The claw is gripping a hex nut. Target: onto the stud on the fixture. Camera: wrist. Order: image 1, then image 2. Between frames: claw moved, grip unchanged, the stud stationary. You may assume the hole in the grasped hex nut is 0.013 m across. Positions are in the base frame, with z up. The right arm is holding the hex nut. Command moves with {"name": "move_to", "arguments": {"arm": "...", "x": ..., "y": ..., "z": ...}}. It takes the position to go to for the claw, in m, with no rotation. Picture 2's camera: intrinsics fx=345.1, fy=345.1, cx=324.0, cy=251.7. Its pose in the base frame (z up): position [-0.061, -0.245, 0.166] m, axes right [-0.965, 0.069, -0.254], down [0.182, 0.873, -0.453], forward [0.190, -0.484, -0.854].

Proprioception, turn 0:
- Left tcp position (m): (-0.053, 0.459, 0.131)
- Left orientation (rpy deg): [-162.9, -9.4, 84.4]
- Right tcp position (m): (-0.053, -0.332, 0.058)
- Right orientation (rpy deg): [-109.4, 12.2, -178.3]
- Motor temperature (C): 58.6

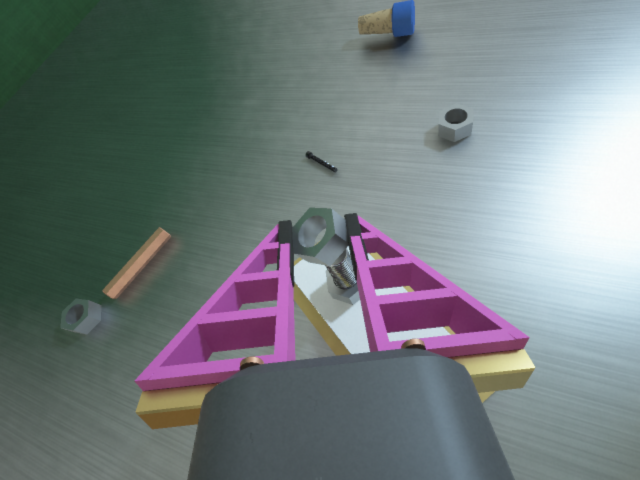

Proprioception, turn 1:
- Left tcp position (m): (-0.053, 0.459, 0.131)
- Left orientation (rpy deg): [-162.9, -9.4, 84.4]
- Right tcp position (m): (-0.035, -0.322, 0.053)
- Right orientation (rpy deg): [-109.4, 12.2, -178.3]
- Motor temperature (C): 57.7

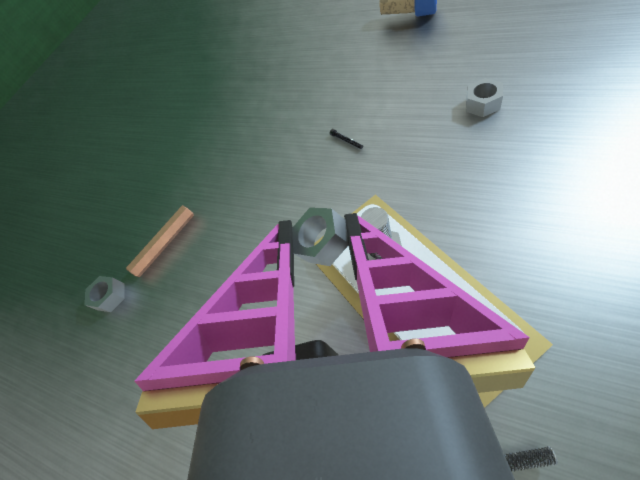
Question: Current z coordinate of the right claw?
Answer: 0.053
